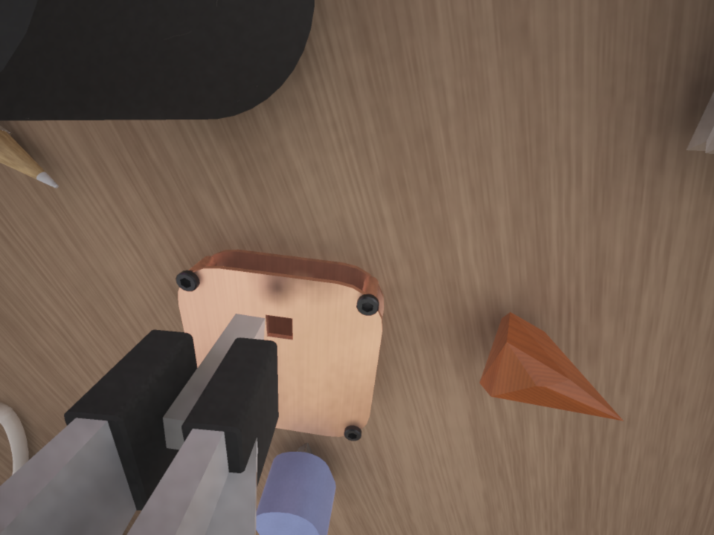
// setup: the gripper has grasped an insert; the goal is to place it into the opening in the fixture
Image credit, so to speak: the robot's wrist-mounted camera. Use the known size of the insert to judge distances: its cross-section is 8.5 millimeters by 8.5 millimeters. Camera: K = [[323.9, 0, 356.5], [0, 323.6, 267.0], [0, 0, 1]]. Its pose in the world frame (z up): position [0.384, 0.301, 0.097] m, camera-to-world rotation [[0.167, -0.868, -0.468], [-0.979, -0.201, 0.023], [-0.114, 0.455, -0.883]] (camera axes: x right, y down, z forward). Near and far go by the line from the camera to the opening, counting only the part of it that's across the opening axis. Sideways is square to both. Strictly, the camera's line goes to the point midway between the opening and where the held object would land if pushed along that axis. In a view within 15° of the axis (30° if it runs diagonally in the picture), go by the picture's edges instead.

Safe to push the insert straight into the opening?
Not yet. Swing the insert's tail end 2° to the left and 5° away from the viewer, pivoting on its tip. Twist it 4° anticlockwise, as seen from its tail end. Shift the insert 7.7 mm to the right and 4.6 mm away from the viewer. Then slide it straight in.
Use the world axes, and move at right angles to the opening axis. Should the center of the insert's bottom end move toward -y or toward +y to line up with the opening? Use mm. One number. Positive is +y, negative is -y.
-5.6
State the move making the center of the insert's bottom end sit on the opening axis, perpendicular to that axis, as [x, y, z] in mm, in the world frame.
[-7.0, -5.6, 0.0]
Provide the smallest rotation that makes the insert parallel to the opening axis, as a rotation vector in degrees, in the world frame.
[-4, -4, 0]
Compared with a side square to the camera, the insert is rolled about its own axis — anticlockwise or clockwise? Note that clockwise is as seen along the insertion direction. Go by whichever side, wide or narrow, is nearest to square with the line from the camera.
Anticlockwise
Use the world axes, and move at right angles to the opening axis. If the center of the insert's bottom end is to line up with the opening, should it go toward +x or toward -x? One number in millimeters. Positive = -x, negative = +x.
+7.0
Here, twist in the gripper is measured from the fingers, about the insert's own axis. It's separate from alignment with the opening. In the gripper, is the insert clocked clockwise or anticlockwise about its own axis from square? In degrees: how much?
4° clockwise
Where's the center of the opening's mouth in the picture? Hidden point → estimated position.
[279, 327]
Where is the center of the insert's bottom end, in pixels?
[250, 327]
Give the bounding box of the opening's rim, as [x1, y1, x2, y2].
[265, 315, 292, 339]
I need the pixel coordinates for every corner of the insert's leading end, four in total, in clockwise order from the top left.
[235, 313], [265, 318], [263, 341], [235, 337]
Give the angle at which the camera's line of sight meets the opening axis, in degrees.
42
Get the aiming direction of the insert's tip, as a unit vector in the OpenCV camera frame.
[0.04, -0.41, 0.91]
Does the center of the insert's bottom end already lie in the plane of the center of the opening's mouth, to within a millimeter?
No
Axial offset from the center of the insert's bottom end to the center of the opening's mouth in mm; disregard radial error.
10.9 mm
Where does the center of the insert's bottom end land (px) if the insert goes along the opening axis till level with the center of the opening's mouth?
[263, 306]
